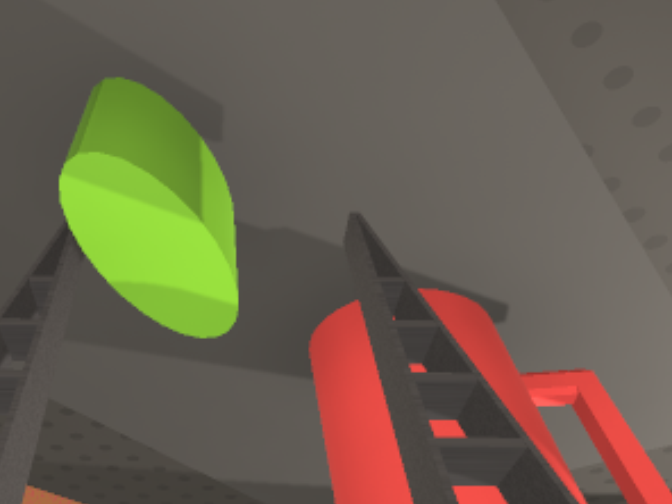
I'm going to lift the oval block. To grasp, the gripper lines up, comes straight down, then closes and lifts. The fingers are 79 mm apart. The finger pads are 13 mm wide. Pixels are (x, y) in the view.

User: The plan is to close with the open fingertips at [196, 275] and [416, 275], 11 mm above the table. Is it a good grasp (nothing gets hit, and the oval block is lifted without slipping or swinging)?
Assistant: No
